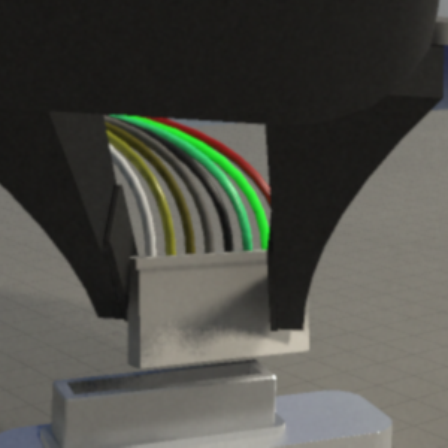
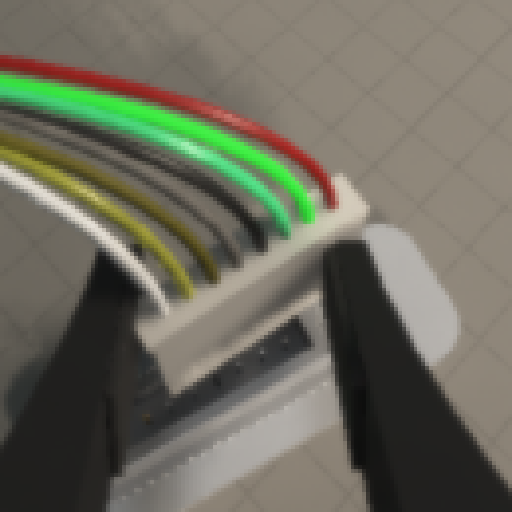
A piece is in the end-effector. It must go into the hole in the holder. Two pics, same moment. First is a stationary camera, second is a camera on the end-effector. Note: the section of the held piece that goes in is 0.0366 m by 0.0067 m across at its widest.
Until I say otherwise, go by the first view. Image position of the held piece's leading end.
(220,358)
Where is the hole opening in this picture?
(166,378)
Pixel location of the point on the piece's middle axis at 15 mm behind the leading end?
(219,282)
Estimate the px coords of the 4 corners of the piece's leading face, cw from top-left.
(127,365), (293,347), (309,351), (140,369)
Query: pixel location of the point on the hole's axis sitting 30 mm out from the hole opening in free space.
(170,224)
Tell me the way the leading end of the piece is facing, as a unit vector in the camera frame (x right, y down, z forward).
[0.02, 1.00, -0.08]
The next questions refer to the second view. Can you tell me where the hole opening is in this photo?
(203,381)
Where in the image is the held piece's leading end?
(260,315)
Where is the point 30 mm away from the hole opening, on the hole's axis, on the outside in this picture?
(190,337)
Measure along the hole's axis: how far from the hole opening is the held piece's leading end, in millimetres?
1.2 mm
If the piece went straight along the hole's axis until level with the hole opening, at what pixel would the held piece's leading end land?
(260,316)
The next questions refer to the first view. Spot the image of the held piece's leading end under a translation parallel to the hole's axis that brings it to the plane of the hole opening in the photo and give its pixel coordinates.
(220,364)
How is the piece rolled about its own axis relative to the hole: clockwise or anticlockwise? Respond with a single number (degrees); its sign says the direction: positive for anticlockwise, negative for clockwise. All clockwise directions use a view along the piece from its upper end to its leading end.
+5
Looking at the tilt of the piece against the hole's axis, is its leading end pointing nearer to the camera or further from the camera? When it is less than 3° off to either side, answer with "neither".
nearer
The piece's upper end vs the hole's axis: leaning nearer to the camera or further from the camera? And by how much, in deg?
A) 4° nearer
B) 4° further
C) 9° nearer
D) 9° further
D
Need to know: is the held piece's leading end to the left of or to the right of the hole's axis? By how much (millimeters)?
10.5 mm right
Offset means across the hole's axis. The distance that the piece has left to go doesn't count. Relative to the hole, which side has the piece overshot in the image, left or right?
Right
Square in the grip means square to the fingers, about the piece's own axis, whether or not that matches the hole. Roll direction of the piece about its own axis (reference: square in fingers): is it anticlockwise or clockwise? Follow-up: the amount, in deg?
31° anticlockwise
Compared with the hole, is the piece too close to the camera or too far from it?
Too far
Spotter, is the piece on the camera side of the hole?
No
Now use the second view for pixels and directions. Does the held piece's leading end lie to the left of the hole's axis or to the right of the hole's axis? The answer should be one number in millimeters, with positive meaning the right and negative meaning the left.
+9.2
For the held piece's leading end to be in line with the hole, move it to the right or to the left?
left
